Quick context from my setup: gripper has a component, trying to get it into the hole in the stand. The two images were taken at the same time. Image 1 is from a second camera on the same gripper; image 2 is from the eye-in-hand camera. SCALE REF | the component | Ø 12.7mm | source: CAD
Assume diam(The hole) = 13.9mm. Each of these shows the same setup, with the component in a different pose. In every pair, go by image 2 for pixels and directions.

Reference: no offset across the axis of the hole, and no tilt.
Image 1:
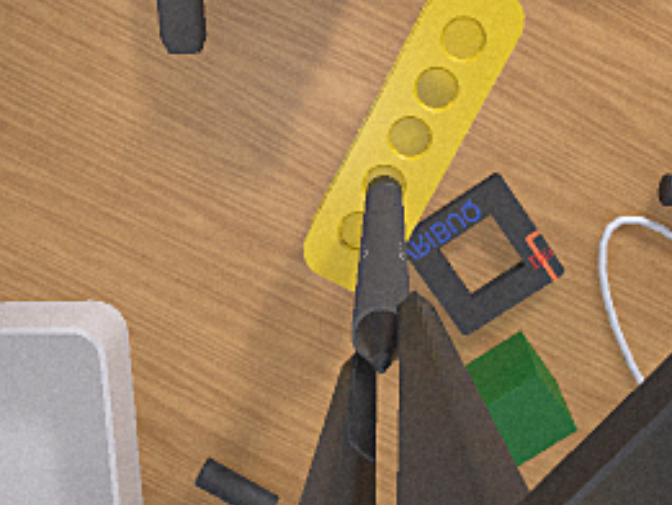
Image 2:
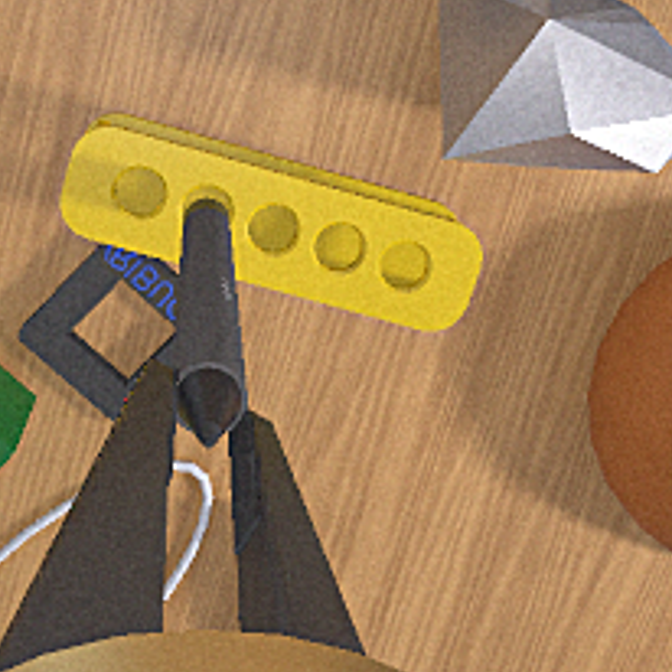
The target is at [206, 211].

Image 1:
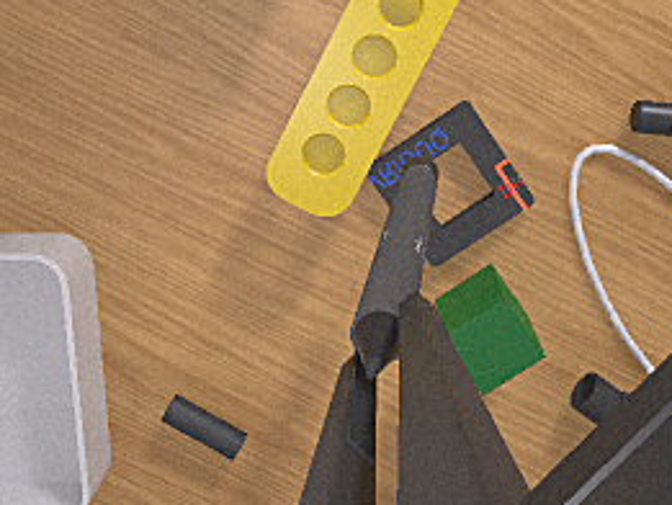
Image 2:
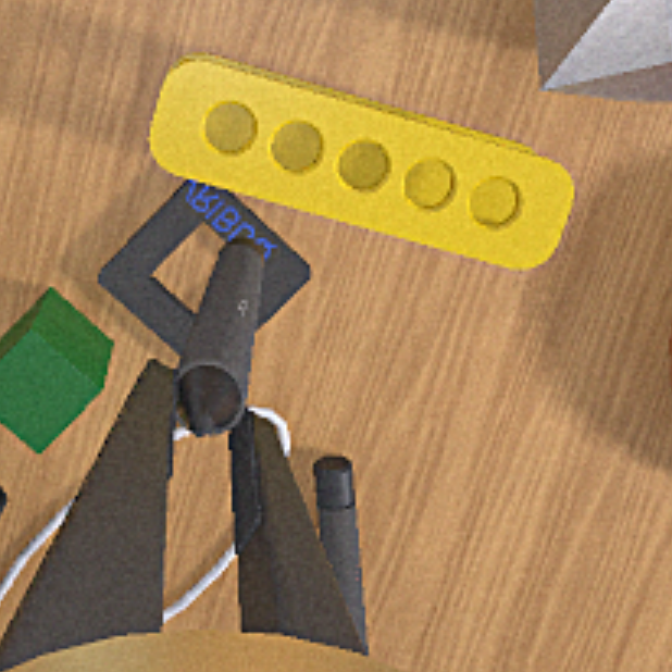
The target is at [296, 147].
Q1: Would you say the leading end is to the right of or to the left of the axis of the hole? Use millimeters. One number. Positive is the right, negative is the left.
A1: -15.6
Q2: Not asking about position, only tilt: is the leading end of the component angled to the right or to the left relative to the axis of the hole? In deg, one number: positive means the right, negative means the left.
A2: 4.7

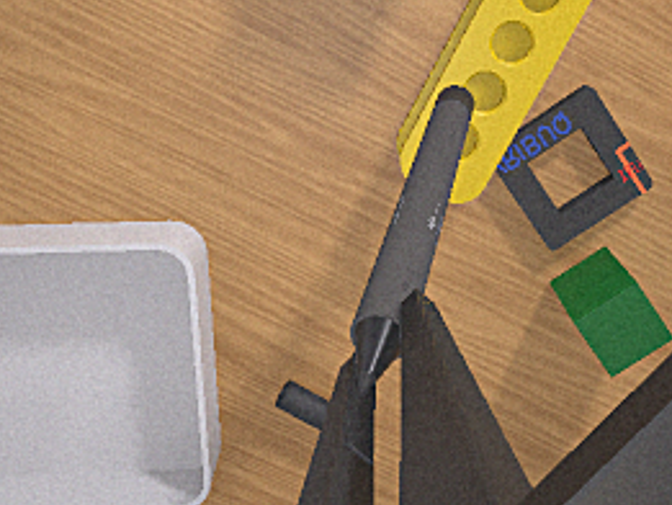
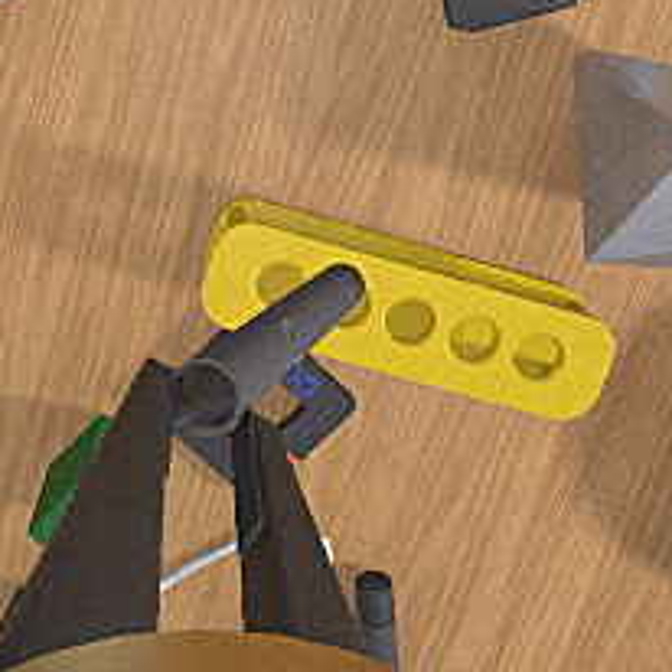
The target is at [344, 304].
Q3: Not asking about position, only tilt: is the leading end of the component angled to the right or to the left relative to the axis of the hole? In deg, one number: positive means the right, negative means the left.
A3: 12.8
